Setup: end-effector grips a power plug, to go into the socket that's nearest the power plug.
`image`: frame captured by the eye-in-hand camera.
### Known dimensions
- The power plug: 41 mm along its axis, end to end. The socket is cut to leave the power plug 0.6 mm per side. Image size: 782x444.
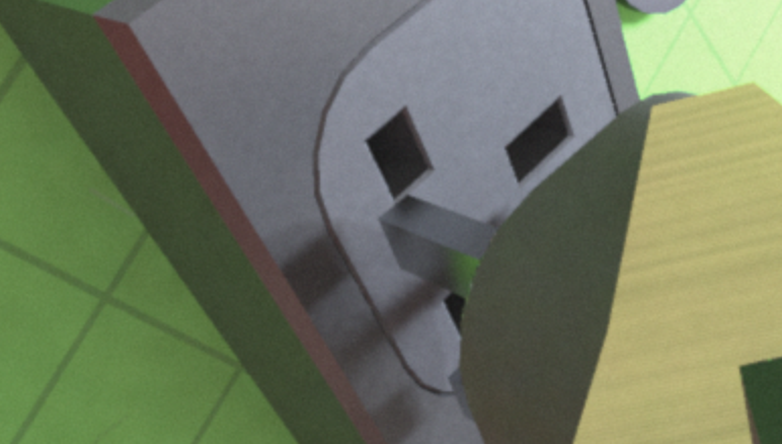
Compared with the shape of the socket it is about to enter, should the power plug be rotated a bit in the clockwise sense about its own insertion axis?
No
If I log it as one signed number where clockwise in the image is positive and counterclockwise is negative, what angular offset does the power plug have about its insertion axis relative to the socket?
3°
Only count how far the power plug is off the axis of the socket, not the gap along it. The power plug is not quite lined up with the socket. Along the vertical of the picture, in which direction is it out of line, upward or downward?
Downward
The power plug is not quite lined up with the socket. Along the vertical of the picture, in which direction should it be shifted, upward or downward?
Upward
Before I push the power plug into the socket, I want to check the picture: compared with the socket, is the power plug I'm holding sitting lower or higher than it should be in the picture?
lower
